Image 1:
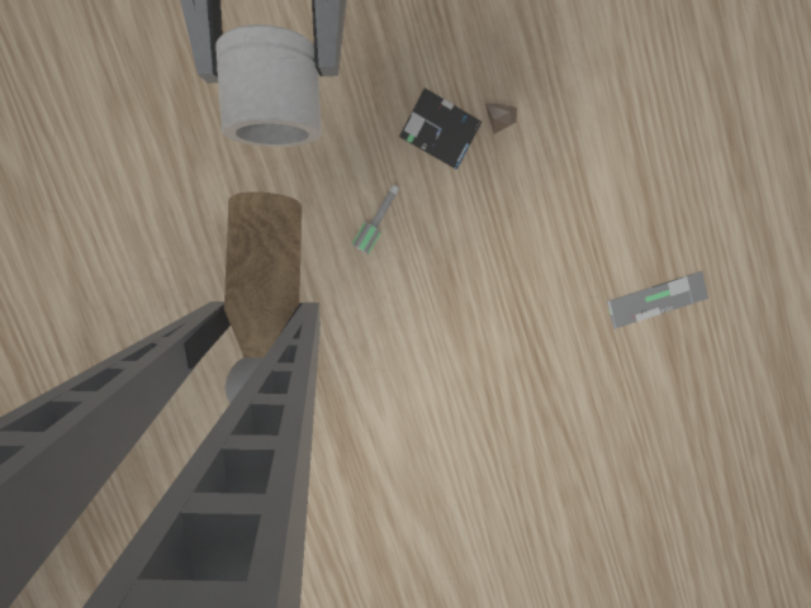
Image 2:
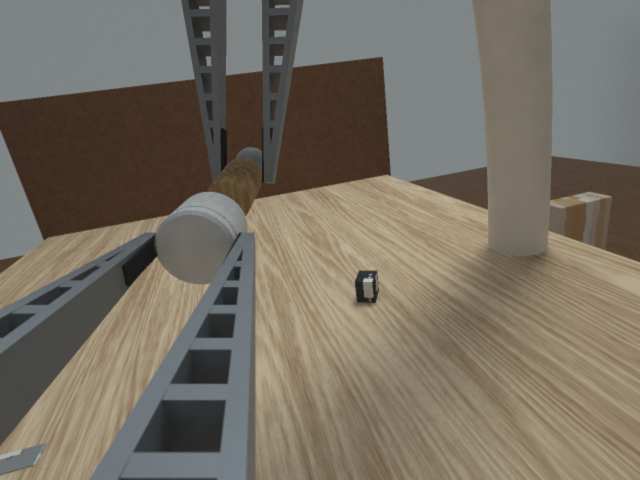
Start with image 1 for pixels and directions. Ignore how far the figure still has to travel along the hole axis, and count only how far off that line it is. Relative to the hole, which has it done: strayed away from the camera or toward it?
toward
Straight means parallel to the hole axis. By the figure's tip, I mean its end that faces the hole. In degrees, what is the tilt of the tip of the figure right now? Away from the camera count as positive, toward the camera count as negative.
+7°
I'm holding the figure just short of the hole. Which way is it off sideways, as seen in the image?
Left.
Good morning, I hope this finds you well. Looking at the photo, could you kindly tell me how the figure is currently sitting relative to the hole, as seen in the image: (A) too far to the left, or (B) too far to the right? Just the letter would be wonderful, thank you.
A
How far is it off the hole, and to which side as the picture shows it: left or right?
3 mm to the left
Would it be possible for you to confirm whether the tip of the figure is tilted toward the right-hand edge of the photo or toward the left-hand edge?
It is tilted toward the right-hand edge.
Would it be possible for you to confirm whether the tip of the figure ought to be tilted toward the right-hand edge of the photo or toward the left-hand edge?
It ought to be tilted toward the left-hand edge.
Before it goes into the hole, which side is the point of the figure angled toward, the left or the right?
It's angled toward the right.
